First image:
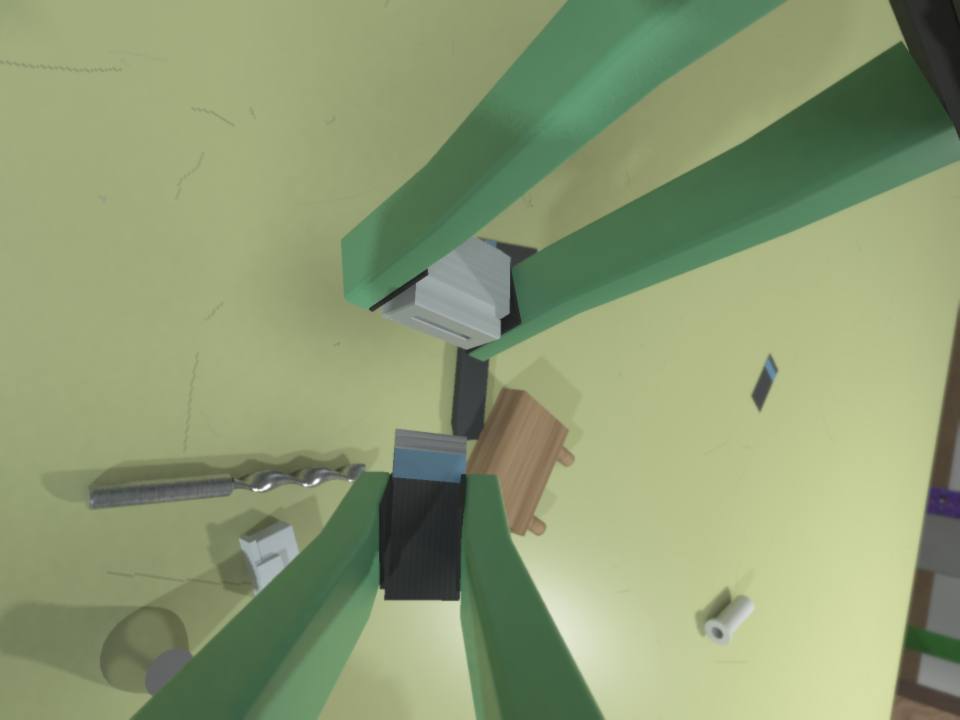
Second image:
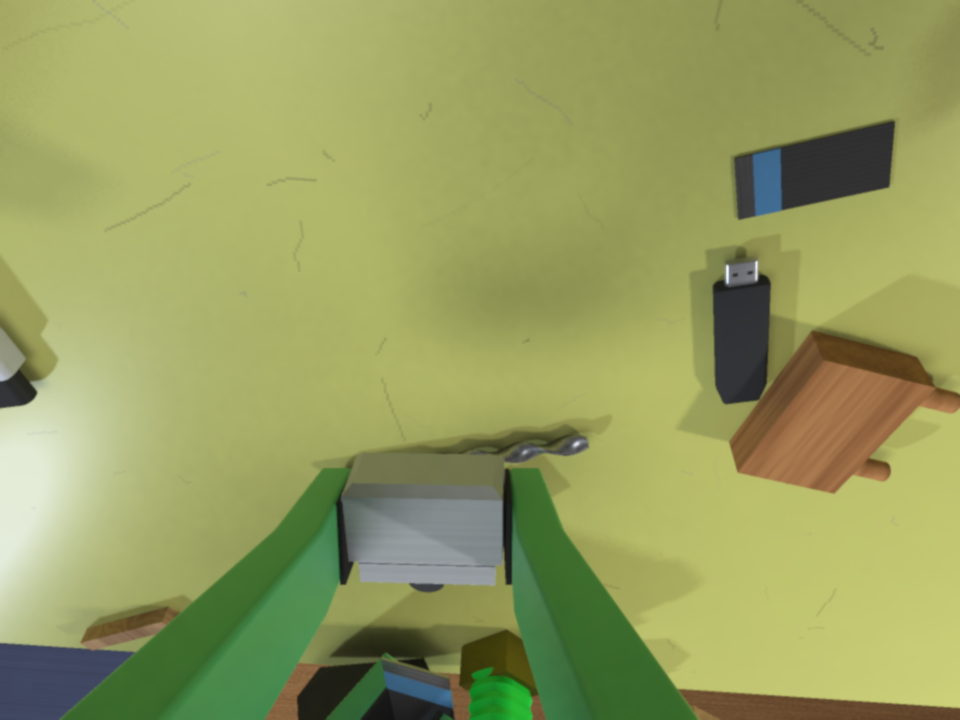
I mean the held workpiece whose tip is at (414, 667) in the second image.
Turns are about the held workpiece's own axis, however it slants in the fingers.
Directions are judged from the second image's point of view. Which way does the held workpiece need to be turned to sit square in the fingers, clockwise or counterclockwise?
Clockwise
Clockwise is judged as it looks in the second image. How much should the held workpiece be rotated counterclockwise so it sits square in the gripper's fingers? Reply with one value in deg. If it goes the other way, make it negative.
-28
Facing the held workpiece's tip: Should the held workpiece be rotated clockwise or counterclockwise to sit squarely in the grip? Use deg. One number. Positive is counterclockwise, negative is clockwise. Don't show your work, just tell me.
-28
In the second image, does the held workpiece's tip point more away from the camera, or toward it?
Toward
